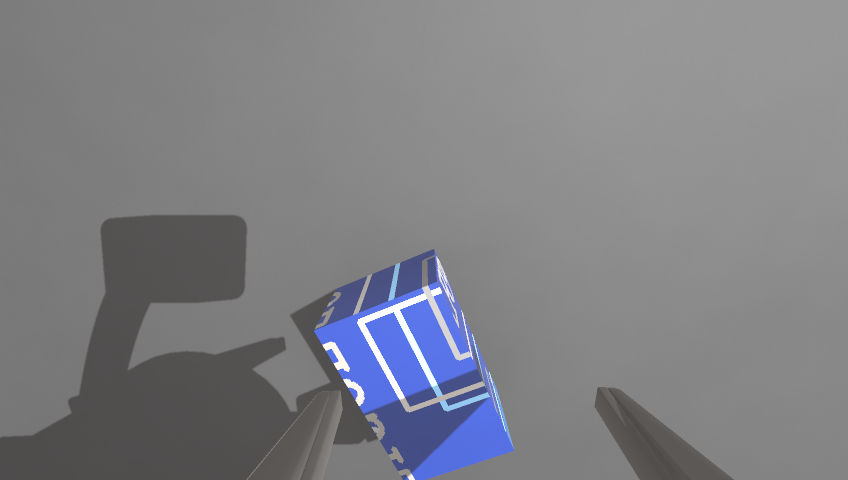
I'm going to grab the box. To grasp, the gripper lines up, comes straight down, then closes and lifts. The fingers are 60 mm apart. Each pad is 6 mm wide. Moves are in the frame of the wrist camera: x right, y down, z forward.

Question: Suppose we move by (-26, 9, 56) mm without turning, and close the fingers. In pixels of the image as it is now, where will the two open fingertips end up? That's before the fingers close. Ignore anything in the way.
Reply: (310, 356) and (461, 355)

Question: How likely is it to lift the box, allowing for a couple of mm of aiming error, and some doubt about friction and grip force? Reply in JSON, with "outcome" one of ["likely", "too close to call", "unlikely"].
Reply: {"outcome": "unlikely"}

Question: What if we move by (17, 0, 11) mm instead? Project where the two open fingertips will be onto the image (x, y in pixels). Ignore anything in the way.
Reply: (415, 380) and (638, 378)

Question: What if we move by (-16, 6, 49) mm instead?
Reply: (330, 355) and (490, 353)
